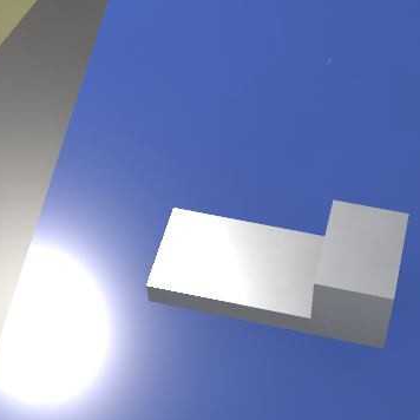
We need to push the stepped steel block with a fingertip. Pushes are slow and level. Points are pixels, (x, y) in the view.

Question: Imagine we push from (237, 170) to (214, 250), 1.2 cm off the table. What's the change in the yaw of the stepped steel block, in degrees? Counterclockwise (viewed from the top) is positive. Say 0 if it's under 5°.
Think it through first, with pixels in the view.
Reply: In the view, it goes mostly down.
The center of mass is at (307, 272). Projected to the push's height, it's at (307, 278).
The push's line passes left of the center of mass.
Pushing down, left of the center of mass, turns it counterclockwise.
Answer: 24
